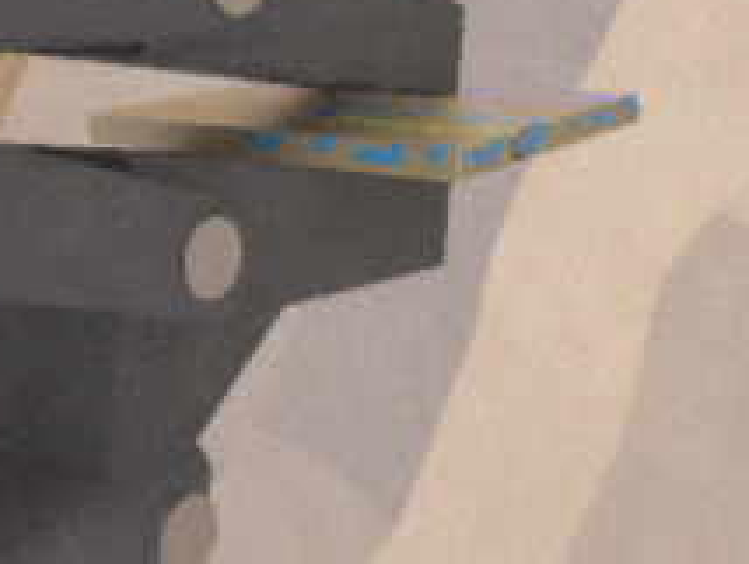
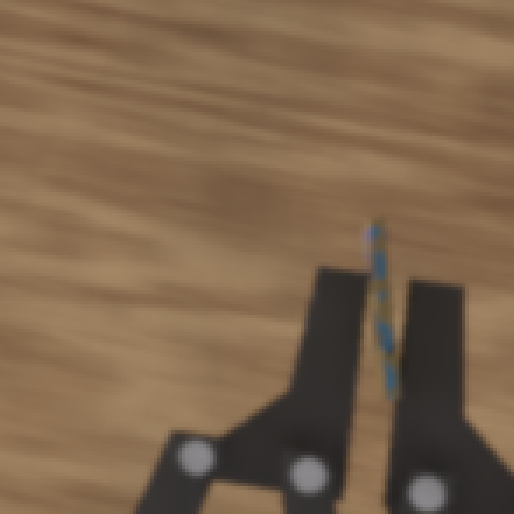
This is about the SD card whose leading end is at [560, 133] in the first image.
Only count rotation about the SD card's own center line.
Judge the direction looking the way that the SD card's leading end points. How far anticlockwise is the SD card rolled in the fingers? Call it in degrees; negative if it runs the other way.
-11
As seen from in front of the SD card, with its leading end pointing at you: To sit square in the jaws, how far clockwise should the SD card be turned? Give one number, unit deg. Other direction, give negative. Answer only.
11
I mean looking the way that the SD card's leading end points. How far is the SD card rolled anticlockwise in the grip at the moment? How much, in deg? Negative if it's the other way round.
-11
